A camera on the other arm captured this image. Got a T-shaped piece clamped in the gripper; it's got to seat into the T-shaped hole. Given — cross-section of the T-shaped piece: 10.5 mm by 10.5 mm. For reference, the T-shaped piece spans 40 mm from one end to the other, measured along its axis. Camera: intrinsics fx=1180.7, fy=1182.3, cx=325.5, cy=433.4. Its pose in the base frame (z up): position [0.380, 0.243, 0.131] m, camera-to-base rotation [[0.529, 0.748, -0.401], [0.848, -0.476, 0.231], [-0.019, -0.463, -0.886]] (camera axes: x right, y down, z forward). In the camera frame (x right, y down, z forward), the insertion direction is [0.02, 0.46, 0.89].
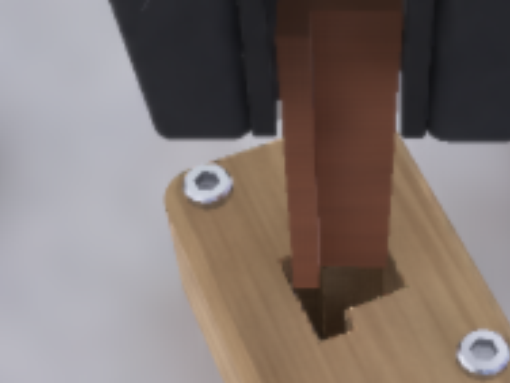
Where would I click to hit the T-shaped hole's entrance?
(347, 282)
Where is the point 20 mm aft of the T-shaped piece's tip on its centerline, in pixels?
(340, 139)
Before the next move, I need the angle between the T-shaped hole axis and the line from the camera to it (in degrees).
35
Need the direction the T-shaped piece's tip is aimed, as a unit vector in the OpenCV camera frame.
[0.01, 0.40, 0.92]
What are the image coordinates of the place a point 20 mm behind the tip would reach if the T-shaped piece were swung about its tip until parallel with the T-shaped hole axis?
(339, 128)
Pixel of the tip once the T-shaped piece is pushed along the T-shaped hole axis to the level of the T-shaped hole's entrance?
(341, 257)
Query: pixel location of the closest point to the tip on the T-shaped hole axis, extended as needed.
(347, 273)
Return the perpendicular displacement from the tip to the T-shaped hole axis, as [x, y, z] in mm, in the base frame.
[3.3, -1.2, 0.0]
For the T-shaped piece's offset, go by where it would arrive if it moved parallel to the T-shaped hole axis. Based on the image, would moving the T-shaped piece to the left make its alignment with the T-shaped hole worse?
Yes
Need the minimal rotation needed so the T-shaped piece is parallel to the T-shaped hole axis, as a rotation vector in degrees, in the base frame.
[-2, -4, 0]
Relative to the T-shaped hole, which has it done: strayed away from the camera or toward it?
away
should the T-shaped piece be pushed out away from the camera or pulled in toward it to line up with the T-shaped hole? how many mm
pulled in toward the camera, 3.5 mm
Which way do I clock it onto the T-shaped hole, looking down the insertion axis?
Counterclockwise
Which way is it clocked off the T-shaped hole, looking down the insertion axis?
Clockwise
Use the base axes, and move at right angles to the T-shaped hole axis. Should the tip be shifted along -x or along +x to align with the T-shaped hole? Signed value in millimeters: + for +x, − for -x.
3.3
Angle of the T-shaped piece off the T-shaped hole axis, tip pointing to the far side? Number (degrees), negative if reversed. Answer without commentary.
4
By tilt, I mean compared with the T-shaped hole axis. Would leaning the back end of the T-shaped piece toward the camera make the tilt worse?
Yes
